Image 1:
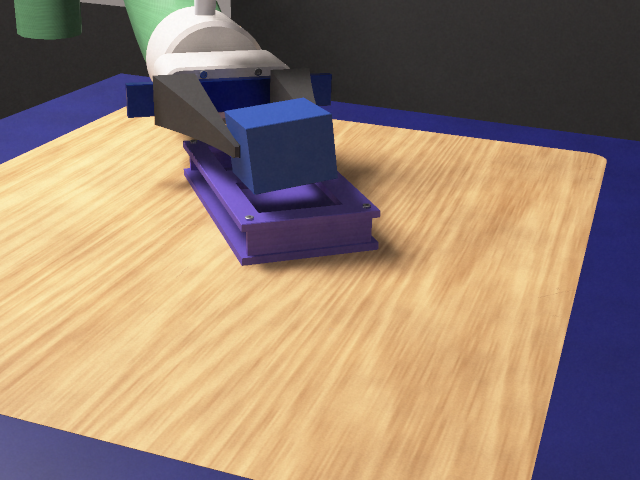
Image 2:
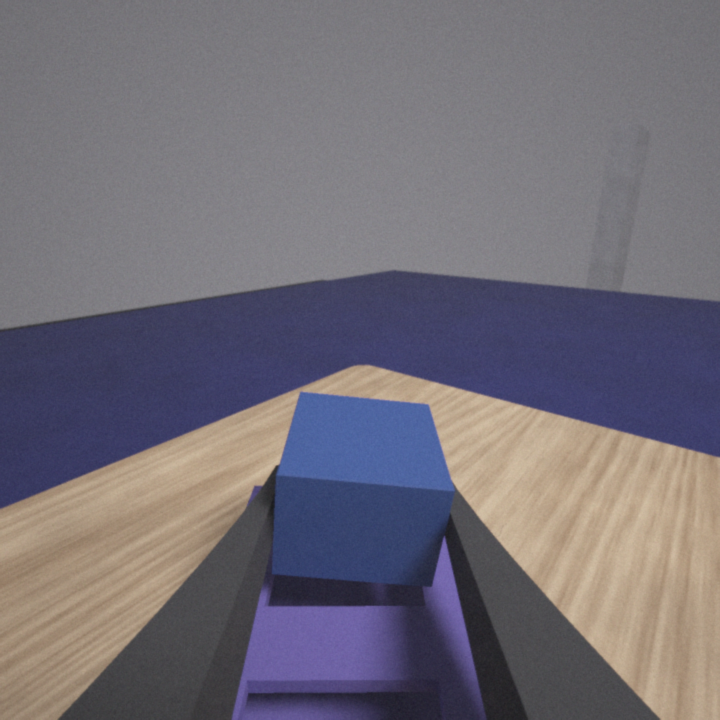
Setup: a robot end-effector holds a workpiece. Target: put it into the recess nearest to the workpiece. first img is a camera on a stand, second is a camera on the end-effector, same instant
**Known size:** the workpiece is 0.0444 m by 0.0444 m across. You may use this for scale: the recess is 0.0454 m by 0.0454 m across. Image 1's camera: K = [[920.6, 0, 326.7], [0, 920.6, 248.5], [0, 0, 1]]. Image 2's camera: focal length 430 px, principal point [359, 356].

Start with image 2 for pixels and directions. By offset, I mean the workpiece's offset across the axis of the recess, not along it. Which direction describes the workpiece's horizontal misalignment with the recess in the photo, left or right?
Right
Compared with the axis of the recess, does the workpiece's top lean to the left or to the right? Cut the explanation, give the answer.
Right
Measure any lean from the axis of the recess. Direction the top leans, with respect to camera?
Toward the camera.
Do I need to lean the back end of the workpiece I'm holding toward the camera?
No.
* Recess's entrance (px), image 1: [287, 193]
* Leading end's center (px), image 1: [283, 175]
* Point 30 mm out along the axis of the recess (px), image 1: [288, 139]
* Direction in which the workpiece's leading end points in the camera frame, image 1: [0.09, 0.92, 0.38]
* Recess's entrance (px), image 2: [346, 547]
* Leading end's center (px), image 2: [353, 522]
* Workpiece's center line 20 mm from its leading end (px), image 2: [360, 471]
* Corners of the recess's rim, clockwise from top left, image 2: [288, 503], [407, 503], [425, 605], [264, 606]
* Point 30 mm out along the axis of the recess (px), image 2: [346, 468]
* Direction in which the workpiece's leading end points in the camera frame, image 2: [-0.11, 0.92, 0.38]
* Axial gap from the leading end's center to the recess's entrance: 10.1 mm
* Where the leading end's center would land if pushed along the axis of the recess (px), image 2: [353, 547]
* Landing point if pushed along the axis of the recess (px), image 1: [283, 193]
